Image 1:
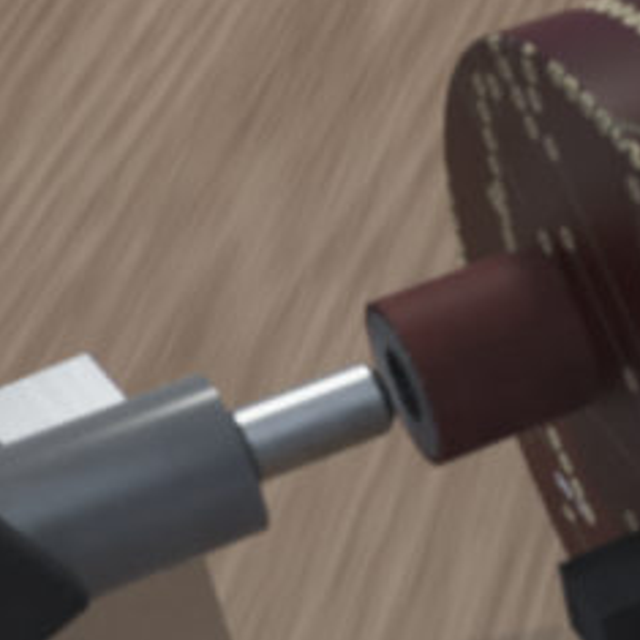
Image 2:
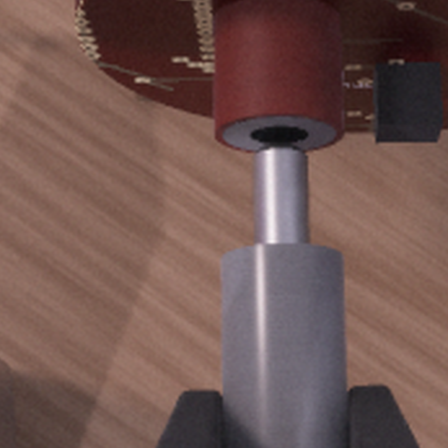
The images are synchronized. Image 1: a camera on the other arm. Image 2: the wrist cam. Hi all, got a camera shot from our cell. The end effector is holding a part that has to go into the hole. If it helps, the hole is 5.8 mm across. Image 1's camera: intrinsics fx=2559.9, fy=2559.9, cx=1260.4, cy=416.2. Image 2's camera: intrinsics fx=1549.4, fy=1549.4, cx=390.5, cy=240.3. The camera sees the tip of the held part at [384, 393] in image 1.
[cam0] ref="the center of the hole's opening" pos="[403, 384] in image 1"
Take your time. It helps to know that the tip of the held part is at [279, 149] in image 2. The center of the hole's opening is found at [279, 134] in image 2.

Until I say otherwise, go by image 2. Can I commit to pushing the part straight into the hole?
Yes. It's lined up and straight, so push it straight in.
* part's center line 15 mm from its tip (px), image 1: [175, 473]
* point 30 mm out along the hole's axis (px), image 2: [286, 439]
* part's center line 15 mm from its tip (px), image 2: [283, 298]
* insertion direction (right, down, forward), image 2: [-0.04, -0.97, 0.25]
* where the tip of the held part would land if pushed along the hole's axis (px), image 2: [279, 135]
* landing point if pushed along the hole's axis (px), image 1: [403, 386]
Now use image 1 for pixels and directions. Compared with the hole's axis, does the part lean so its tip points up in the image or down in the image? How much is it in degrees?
0 degrees
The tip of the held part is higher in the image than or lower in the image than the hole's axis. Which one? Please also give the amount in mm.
0.1 mm lower
